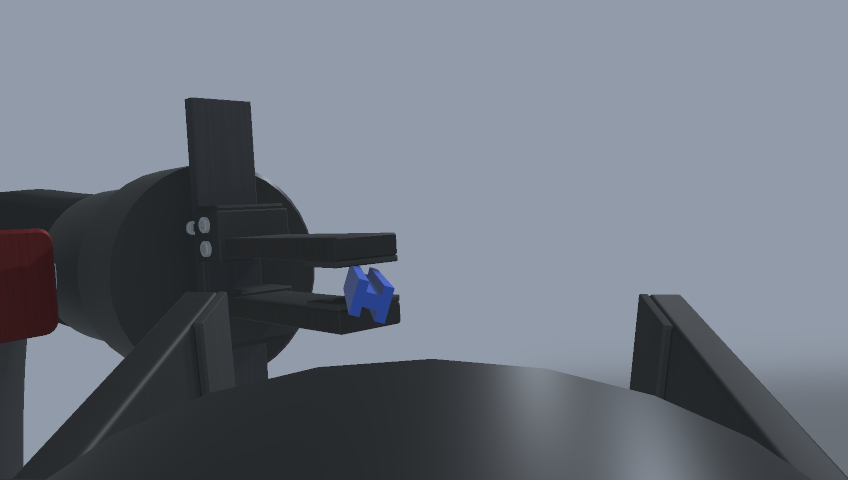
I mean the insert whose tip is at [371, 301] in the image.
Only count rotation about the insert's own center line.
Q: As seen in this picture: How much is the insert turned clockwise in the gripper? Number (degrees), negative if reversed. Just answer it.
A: 19

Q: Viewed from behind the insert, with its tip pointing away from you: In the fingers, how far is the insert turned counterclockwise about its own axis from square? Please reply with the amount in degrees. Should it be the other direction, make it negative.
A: 19

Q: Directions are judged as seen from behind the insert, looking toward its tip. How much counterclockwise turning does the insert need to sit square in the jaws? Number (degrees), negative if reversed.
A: -19
